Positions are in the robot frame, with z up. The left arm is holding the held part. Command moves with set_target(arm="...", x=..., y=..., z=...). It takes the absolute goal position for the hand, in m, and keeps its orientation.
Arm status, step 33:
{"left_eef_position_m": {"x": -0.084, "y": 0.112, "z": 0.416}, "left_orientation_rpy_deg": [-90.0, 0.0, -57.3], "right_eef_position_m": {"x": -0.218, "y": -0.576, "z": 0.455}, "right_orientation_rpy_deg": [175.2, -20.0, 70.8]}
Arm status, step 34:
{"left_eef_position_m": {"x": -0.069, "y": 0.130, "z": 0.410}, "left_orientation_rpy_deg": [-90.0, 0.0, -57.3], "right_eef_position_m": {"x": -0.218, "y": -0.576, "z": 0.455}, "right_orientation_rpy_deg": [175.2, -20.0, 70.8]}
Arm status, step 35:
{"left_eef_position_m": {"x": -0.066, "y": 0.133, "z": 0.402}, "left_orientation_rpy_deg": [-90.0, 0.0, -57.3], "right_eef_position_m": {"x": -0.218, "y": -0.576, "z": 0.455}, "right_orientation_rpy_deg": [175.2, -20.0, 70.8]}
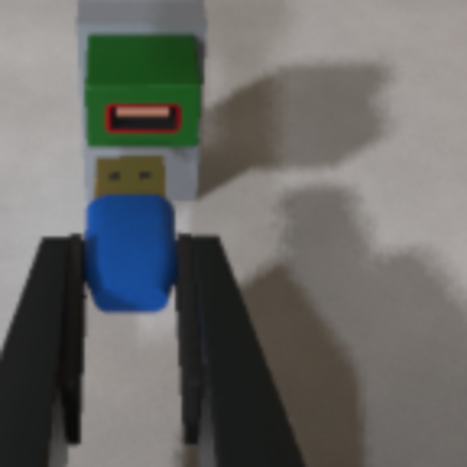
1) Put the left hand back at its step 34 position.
set_target(arm="left", x=-0.069, y=0.130, z=0.410)
